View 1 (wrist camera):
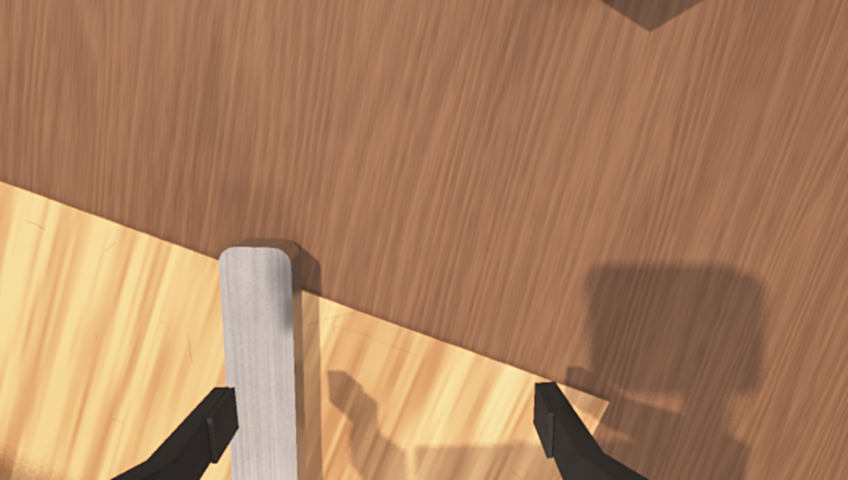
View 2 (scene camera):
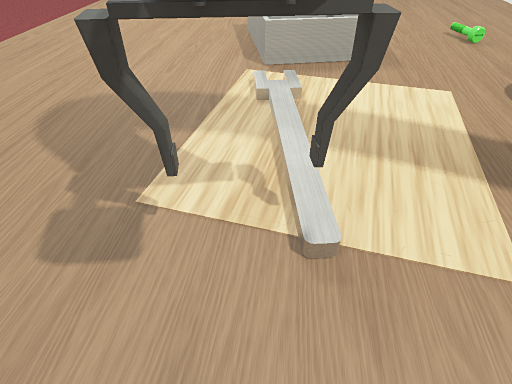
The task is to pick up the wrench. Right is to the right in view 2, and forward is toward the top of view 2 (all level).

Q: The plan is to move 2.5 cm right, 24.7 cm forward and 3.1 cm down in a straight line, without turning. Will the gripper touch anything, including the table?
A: No.
